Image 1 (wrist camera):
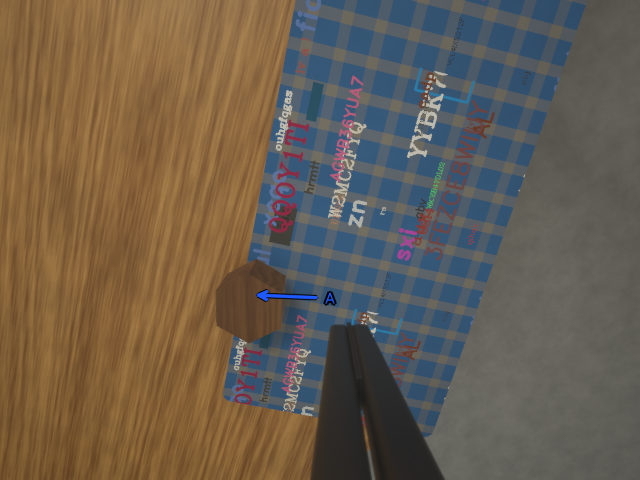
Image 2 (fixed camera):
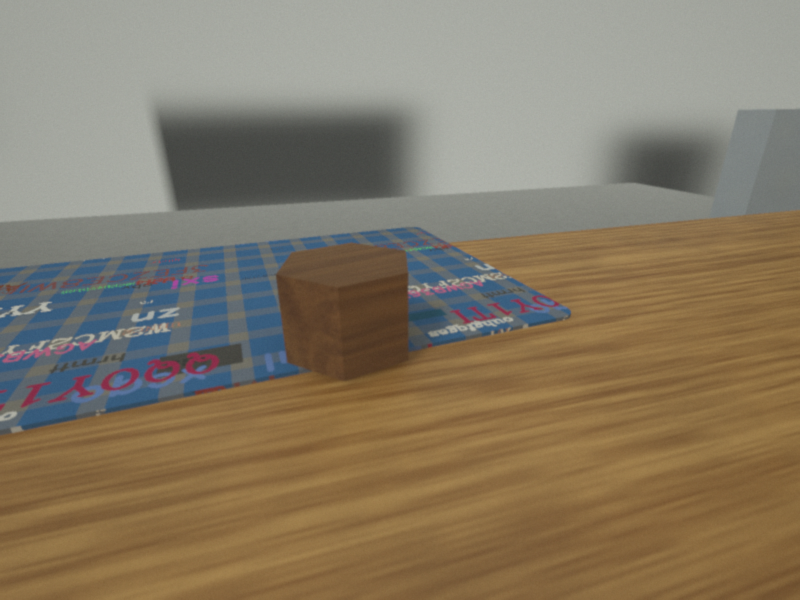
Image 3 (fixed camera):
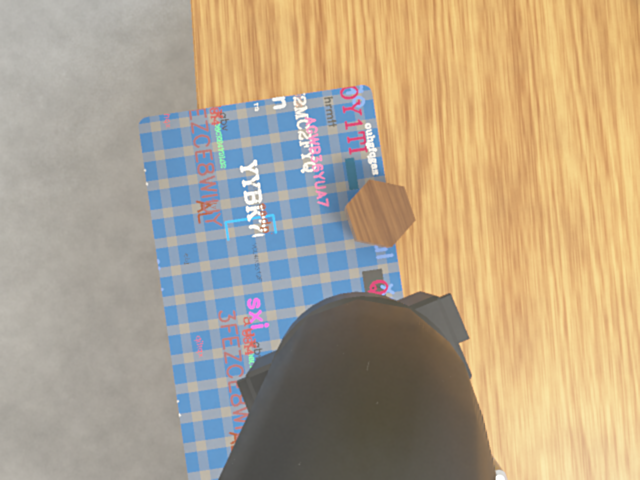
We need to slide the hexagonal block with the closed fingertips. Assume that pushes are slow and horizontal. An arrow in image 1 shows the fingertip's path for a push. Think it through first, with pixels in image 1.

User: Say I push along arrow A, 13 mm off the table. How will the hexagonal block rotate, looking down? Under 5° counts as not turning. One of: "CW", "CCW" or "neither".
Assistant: Center of mass: [252, 299]
Path: [316, 297] to [258, 295]
Looking along the push, its line passes 1 mm right of the center of mass.
That leaves almost no lever to turn it.
Answer: neither
